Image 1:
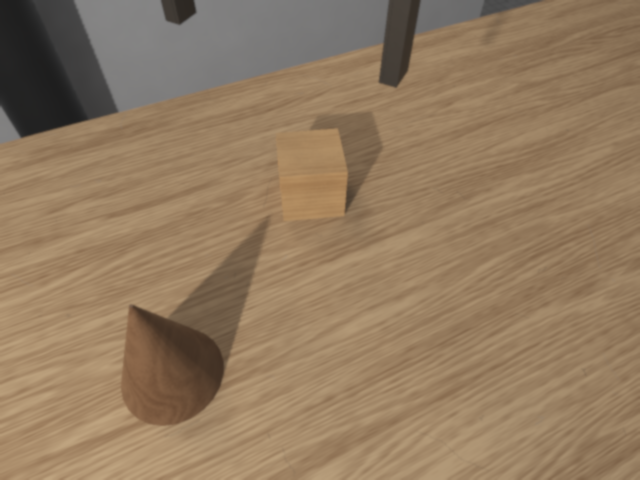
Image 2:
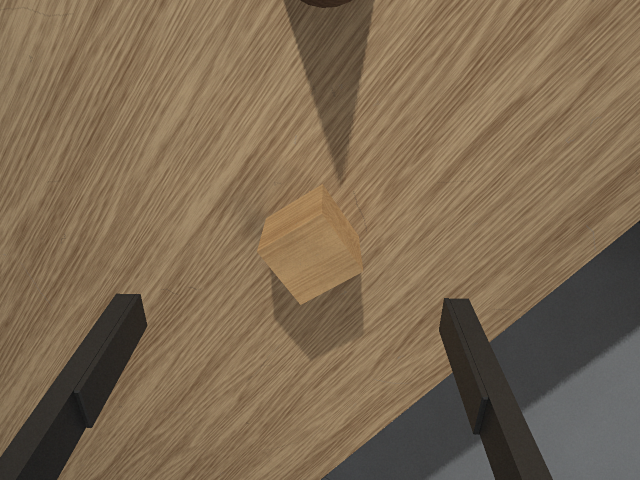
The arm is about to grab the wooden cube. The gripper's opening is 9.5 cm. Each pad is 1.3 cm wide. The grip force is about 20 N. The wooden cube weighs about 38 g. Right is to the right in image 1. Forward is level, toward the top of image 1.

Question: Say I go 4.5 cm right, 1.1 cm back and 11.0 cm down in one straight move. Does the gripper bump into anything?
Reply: Yes.
